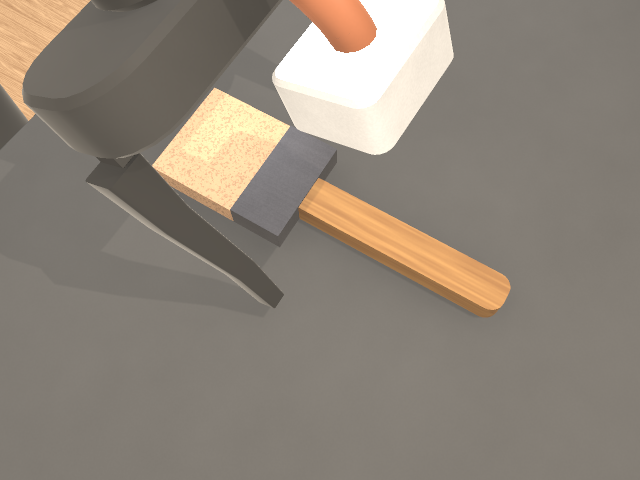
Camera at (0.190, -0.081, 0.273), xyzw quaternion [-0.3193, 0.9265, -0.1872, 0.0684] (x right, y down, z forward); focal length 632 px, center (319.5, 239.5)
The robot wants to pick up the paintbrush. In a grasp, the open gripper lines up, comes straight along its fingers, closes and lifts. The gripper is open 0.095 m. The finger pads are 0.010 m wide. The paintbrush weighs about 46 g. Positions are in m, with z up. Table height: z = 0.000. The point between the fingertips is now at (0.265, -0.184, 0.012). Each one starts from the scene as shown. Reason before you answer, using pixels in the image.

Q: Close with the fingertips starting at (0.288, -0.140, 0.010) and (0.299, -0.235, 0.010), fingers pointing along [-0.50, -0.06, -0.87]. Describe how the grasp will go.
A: Open fingertips: (233, 249) and (341, 98)
Their height above the table: 0.010 m
Way in: clear.
The fingers overlap it by 0.006 m from their tips.
Width at the pads: 0.053 m
Once gripped, the pads press on it head-on.
Weight: about 46 g
Center of mass: (301, 193)
The pads can hold that.
Answer: It's held firmly, and lifts cleanly.

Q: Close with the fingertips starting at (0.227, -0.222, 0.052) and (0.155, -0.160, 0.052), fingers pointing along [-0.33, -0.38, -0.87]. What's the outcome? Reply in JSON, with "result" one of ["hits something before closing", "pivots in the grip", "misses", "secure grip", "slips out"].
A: Open fingertips: (466, 147) and (543, 380)
Their height above the table: 0.052 m
Way in: clear.
Between the pads: nothing. They close 0.080 m to the side of it.
Answer: {"result": "misses"}

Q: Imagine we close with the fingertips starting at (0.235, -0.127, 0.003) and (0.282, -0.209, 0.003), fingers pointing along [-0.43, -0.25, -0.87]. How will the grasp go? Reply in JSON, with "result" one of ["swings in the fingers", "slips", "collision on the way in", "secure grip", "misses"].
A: Open fingertips: (308, 347) and (336, 157)
Their height above the table: 0.003 m
Way in: a finger hits the paintbrush at (315, 138).
Answer: {"result": "collision on the way in"}

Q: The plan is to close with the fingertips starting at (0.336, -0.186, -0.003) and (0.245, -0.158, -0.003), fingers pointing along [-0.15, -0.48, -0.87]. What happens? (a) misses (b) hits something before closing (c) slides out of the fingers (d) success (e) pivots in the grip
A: Open fingertips: (225, 139) and (332, 284)
Their height above the table: -0.003 m
Way in: a finger hits the paintbrush at (195, 135).
Answer: b
